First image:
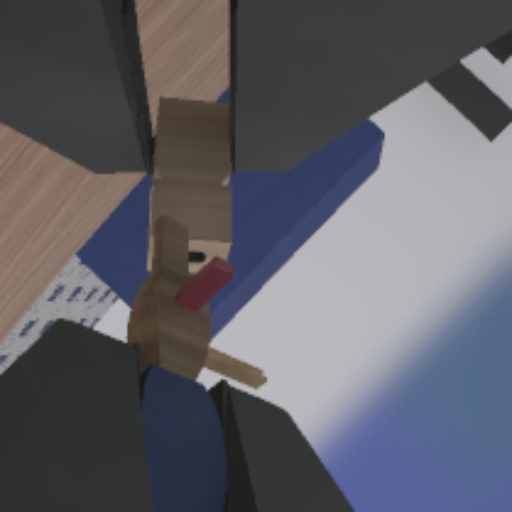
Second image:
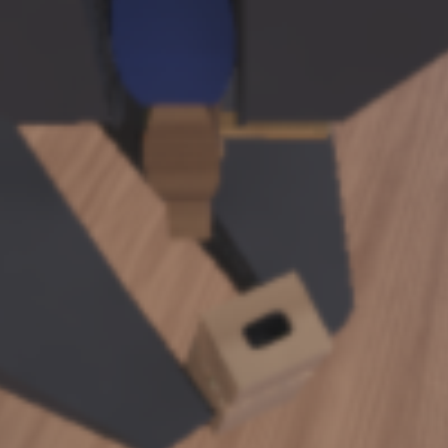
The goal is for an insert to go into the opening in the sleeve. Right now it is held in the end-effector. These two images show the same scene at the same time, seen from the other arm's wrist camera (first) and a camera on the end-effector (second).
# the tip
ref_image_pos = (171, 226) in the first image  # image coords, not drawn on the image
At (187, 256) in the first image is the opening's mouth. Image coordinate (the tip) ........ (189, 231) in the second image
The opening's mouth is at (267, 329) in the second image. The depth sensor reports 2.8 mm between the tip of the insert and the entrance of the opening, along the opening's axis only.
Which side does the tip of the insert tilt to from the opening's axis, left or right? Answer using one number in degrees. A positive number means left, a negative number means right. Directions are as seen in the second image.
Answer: -10

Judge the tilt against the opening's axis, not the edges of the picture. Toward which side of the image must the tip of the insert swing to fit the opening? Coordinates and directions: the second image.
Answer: Left

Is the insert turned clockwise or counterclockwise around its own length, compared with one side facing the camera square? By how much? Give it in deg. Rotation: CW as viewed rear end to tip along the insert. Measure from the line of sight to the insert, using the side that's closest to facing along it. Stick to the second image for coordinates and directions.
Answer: 5° clockwise

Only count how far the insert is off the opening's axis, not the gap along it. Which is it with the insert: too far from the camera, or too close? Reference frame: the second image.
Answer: Too far from the camera, 5.0 mm.

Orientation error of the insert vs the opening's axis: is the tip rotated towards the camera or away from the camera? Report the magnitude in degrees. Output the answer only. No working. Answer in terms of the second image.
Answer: 9° towards

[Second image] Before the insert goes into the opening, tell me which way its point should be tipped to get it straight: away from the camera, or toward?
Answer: Away

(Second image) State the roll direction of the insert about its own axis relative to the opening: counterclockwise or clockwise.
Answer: clockwise

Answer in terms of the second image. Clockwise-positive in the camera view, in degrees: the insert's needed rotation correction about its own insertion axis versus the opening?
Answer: -28°

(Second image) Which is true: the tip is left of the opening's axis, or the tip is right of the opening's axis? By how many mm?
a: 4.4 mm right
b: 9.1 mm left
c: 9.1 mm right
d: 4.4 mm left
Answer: b
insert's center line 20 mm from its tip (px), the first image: (167, 385)
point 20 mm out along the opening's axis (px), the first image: (184, 418)
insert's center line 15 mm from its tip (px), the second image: (182, 127)
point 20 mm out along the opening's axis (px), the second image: (306, 256)
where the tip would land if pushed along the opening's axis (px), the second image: (187, 242)
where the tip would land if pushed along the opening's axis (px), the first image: (172, 205)
